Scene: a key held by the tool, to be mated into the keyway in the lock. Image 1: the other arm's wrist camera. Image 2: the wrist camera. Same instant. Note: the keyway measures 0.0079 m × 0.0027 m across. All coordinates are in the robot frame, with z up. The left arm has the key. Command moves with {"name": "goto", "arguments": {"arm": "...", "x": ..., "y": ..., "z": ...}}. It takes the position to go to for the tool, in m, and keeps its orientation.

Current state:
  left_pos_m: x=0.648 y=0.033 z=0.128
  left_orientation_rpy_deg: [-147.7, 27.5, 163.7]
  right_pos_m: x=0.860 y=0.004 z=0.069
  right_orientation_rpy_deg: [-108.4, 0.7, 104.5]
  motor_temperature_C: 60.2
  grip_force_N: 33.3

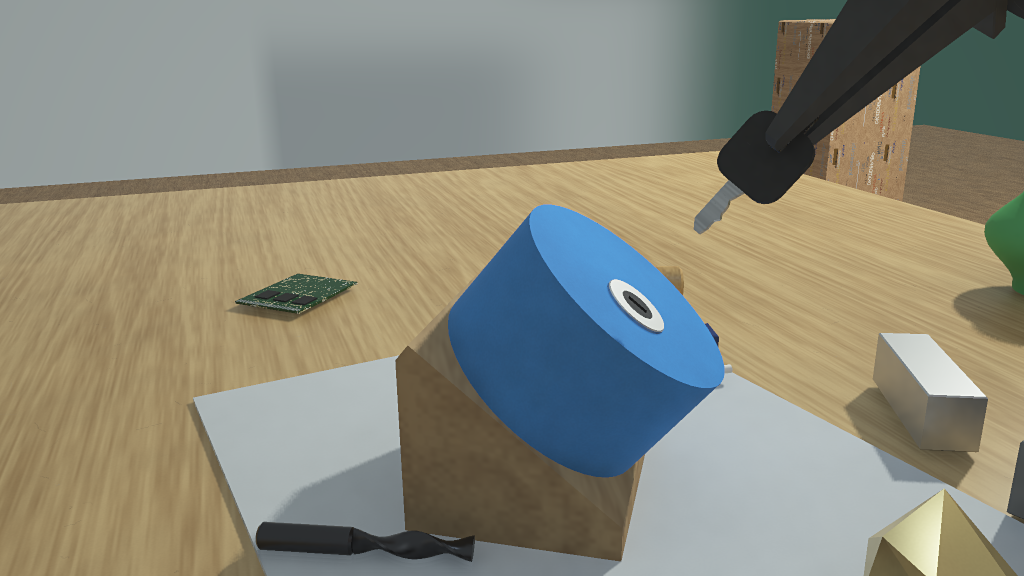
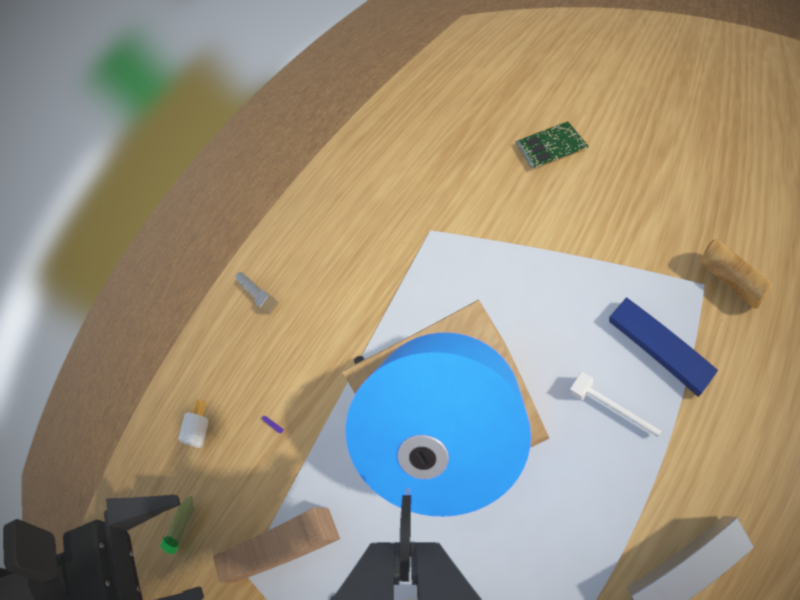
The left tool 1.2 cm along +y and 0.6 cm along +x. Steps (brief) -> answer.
Now at x=0.648 y=0.033 z=0.128
Move by x=0.006 y=0.012 z=0.000
x: 0.648 + 0.006 = 0.654
y: 0.033 + 0.012 = 0.045
z: 0.128 + 0.000 = 0.128
=> {"name": "goto", "arguments": {"arm": "left", "x": 0.654, "y": 0.045, "z": 0.128}}
